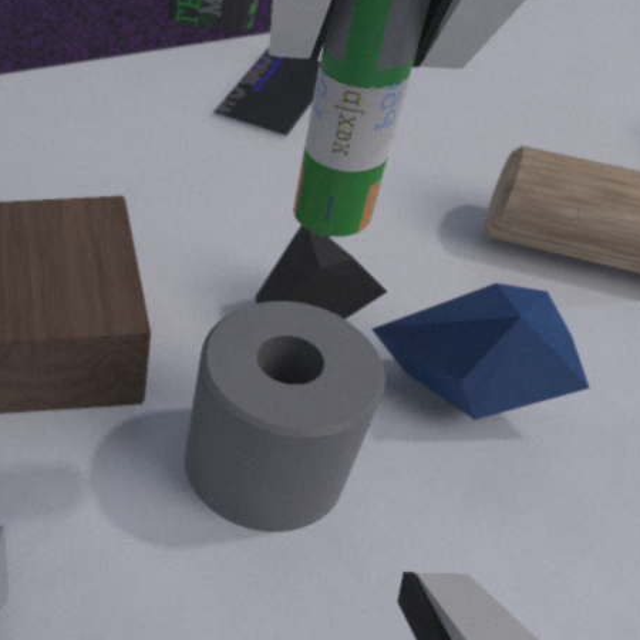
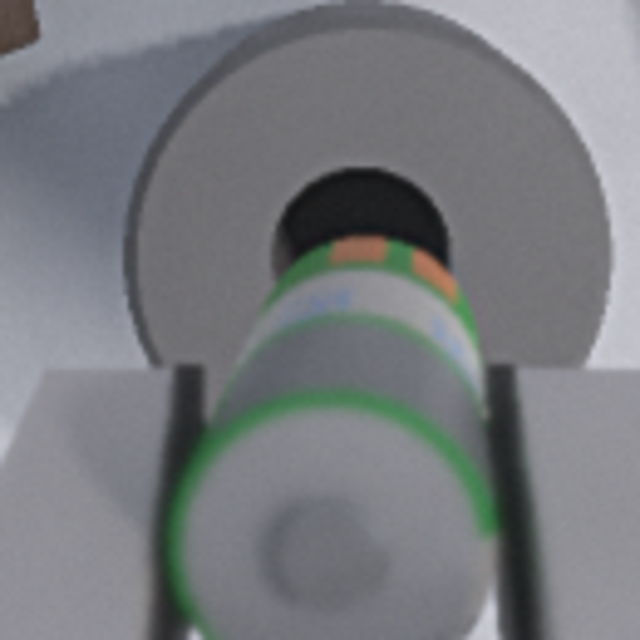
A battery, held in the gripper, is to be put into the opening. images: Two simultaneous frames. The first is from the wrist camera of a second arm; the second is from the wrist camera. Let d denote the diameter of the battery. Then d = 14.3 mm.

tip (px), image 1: x=331, y=213
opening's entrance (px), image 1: x=290, y=359
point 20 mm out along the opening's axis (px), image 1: x=309, y=292
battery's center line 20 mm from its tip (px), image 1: x=353, y=116
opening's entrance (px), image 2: x=361, y=256
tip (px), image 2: x=367, y=345
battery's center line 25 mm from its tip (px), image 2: x=352, y=428
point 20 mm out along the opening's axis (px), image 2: x=363, y=294
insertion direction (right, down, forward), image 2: [0.00, -0.05, 1.00]
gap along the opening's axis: 39.8 mm
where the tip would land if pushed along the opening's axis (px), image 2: x=362, y=258
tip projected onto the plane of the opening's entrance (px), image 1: x=290, y=360
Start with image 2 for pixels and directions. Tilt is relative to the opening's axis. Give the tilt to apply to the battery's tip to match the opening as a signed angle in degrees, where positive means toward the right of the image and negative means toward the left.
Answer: -2.3°
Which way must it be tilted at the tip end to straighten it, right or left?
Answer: left
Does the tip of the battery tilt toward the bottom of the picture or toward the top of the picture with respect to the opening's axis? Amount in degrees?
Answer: 0.0 degrees
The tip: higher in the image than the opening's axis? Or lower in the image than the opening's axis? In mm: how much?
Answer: 0.2 mm lower
